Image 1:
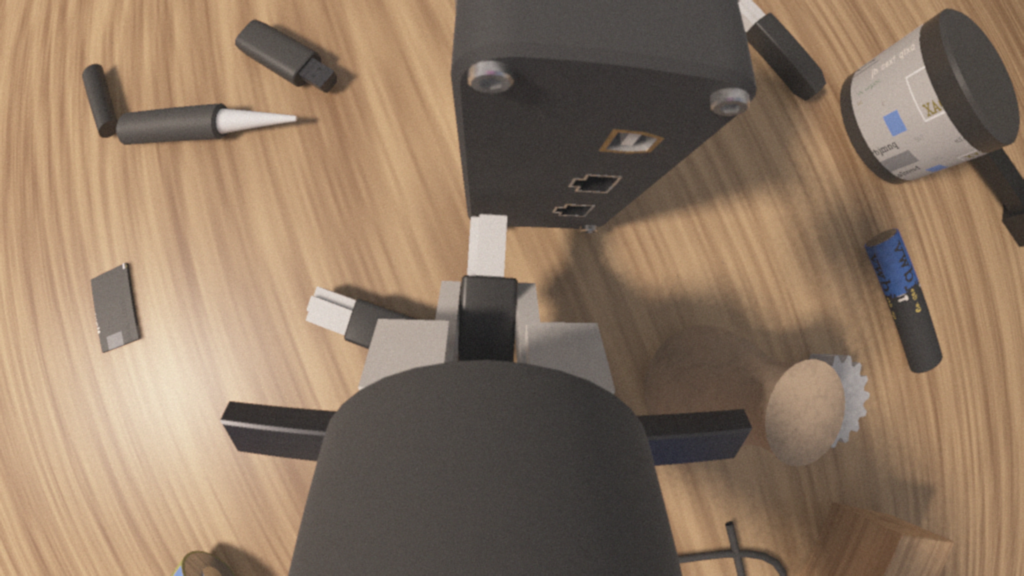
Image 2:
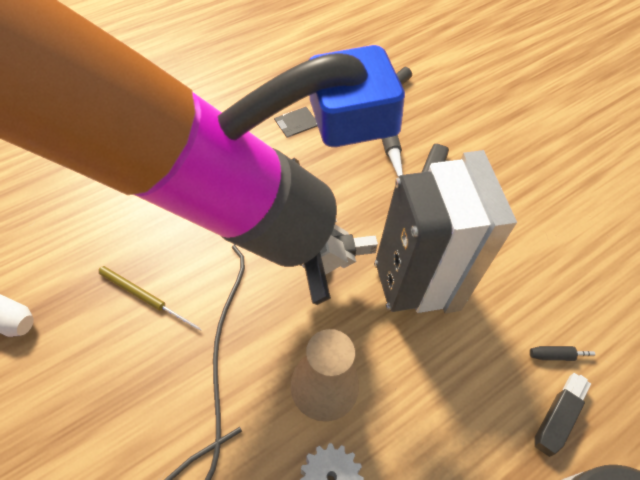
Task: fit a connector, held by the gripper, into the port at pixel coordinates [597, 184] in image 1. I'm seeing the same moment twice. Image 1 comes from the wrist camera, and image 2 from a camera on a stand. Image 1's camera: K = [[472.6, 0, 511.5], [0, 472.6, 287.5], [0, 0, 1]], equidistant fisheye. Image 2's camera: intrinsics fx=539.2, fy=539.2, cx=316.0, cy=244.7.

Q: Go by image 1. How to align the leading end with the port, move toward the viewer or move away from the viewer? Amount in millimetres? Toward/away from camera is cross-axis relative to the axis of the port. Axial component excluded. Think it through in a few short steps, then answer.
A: Image 1: leading end at (493, 219), port at (597, 184)
Image 2: leading end at (375, 244), port at (397, 261)
Let g be the gap along the axis, d the offset away from image 1's camera, and s the offset to the right in image 1
s ≈ -25.0 mm
In image 1 it looks 8.2 mm out along the axis: 0.96 g + 0.29 d + 0.04 s = 8.2
In image 2 it looks -13.3 mm across the axis (down is positive): 0.57 d + 0.82 s = -13.3
Solving: g = 5.8 mm, d = 12.6 mm
So: 12.6 mm toward
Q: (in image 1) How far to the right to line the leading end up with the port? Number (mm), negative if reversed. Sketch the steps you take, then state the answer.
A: Leading end at (493, 219), port at (597, 184)
Gap along the axis ≈ 5.7 mm
Pushed straight in, it lands at (493, 197)
Its miss has a component of 104.1 px to the left
Scale that way ≈ 4.16 px/mm
Offset = 104.1 / 4.16 = 25.0 mm
So: 25.0
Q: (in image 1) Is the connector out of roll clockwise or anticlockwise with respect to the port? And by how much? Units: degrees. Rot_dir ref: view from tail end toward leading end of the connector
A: 1° anticlockwise
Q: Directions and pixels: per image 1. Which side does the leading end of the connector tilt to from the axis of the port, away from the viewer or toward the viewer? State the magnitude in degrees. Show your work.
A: If it were straight, the connector would be seen about 77° from end-on
It's seen about 78° from end-on
Its tail end leans 78 - 77 = 1° away from the viewer, so its leading end points toward the viewer
So: 1° toward
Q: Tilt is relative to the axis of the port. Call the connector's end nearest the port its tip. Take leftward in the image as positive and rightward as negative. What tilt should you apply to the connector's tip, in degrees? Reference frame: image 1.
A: 2°
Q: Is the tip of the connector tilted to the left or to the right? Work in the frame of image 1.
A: The tip is tilted to the right.
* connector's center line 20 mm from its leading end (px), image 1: (488, 298)
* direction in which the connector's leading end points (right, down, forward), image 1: [0.05, -1.00, 0.07]
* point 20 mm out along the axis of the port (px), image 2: (366, 266)
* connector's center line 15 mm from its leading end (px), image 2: (353, 247)
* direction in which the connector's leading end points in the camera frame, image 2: [0.99, -0.12, 0.10]
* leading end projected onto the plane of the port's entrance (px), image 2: (384, 243)
